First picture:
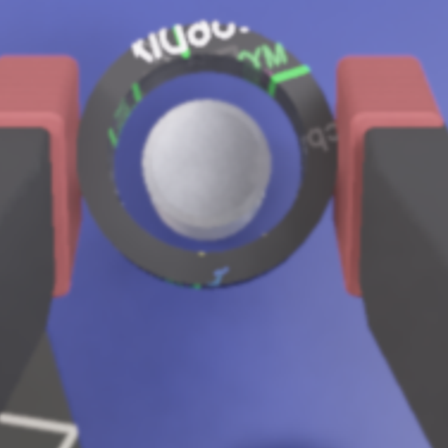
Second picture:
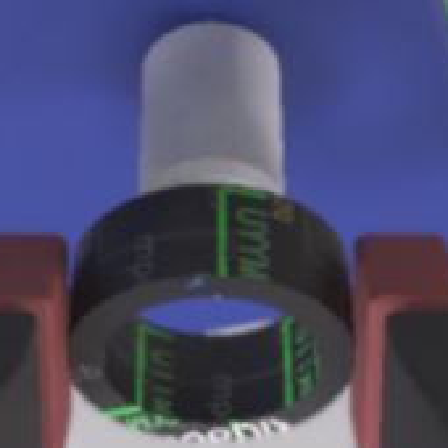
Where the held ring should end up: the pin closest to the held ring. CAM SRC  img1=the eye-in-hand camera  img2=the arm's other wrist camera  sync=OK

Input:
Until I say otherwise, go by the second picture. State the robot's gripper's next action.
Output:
It's lined up and straight, so guide it straight on.
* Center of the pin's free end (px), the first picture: (207,162)
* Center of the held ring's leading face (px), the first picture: (207,164)
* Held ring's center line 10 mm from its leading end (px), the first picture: (207,154)
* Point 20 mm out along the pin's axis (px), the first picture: (207,141)
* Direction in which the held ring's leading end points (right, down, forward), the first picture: [0.00, 0.21, 0.98]
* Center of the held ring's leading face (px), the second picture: (210,272)
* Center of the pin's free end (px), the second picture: (211,215)
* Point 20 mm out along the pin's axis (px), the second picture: (211,353)
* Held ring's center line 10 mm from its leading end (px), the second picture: (210,344)
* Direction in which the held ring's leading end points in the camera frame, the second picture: [0.00, -0.76, 0.64]
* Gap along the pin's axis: 9.8 mm
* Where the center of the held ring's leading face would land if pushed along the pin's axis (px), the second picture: (210,206)
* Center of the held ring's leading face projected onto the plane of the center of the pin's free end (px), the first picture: (207,173)
